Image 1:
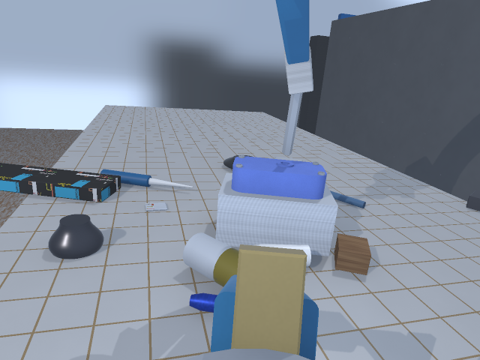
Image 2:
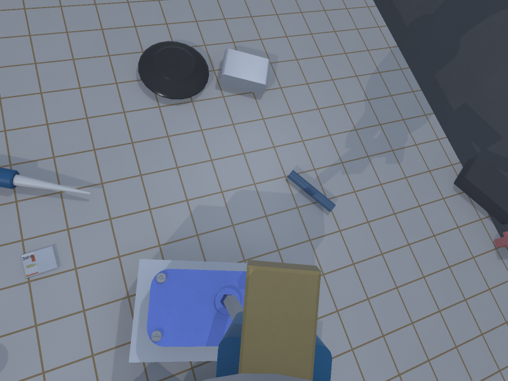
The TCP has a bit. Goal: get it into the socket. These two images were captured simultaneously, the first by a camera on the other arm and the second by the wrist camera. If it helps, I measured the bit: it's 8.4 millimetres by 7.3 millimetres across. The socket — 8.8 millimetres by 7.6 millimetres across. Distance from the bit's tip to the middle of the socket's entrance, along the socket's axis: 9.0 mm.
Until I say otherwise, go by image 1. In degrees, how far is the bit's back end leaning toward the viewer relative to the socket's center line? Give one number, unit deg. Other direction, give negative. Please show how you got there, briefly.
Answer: If it were straight, the bit would be seen about 77° from end-on
It's seen about 56° from end-on
Its back end leans 77 - 56 = 21° toward the viewer, so its tip points away from the viewer
Answer: +21
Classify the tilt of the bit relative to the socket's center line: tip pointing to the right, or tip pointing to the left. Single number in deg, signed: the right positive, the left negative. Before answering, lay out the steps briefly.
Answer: Tip at [286, 153]
50 mm back along its center line: [295, 99]
If it were straight, that would be at [294, 93]
The difference has a component of 2.4 px to the right
At about 1.29 px/mm, that's 2.4 / 1.29 = 1.9 mm
Its back end leans asin(1.9 / 50) = 2° that way, so its tip points to the left
Answer: -2
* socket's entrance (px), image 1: [285, 163]
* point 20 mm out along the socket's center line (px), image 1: [288, 140]
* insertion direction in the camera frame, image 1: [-0.08, 0.95, 0.31]
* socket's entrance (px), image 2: [227, 301]
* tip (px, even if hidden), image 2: [230, 301]
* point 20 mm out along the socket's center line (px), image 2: [234, 298]
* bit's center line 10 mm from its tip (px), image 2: [233, 307]
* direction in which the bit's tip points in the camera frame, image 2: [-0.22, -0.01, 0.98]
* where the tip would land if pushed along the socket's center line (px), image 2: [227, 302]
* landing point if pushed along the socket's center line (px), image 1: [285, 163]
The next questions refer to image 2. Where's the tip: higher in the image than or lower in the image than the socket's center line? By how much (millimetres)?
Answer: 0.8 mm lower
